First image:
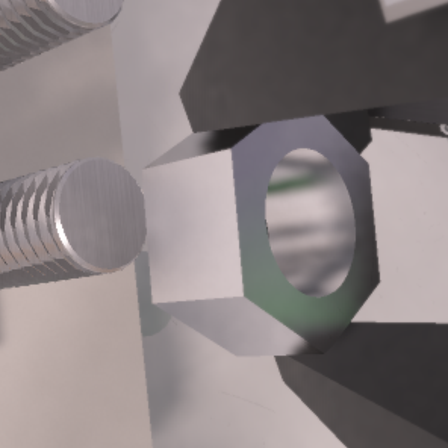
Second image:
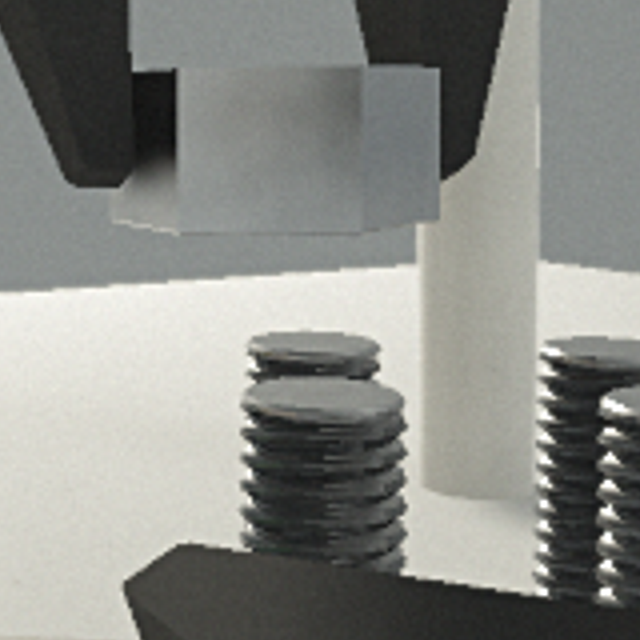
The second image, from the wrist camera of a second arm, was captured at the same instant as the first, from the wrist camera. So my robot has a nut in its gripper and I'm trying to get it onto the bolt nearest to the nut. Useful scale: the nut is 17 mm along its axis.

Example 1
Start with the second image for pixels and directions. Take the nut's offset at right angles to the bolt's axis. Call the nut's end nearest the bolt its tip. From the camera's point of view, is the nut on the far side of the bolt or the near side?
The near side
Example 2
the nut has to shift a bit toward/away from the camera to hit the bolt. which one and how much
away, 6 mm
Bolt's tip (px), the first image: x=106, y=214
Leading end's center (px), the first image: x=224, y=235
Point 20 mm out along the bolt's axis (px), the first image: x=191, y=196
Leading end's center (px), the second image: x=272, y=221
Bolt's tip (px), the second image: x=323, y=392
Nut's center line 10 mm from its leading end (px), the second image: x=271, y=133
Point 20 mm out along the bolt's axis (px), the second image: x=324, y=223
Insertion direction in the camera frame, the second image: [0.00, 1.00, 0.06]
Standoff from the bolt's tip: 21 mm
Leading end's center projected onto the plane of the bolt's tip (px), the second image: x=271, y=401
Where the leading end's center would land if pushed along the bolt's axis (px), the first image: x=136, y=249
